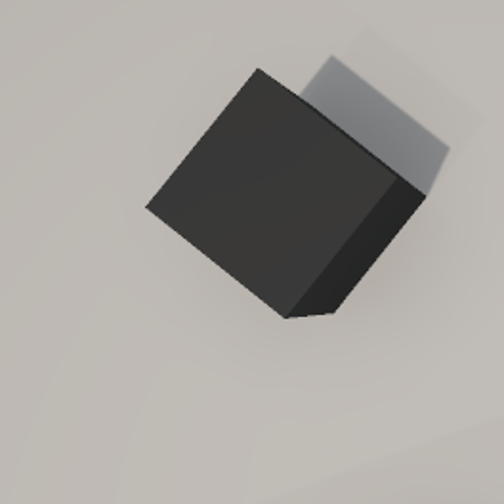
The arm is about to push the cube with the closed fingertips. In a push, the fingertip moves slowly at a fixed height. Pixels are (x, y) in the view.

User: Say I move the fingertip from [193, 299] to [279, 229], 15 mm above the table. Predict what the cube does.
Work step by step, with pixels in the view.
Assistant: In the view, it goes mostly right.
The center of mass is at [299, 201]. Projected to the push's height, it's at [308, 204].
The push's line passes through the center of mass.
Pushing right, through the center of mass, slides it with almost no turn.
Answer: It slides along with almost no turn.
